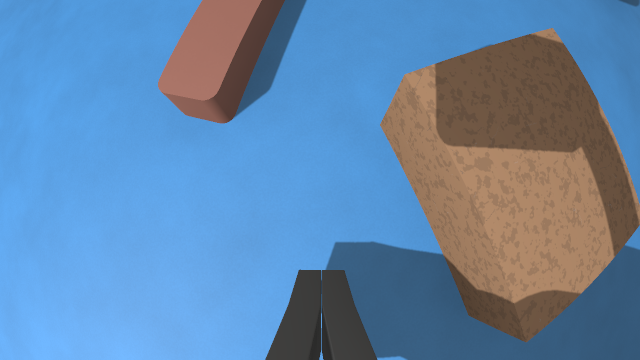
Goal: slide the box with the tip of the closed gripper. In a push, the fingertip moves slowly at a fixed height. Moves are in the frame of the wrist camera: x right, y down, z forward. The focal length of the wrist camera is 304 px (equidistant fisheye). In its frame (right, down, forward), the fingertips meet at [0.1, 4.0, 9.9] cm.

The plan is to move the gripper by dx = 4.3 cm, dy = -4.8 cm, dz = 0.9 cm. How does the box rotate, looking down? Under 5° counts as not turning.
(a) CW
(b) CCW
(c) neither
a

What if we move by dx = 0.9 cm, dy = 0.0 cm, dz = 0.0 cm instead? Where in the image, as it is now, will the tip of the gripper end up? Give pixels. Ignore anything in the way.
[349, 295]
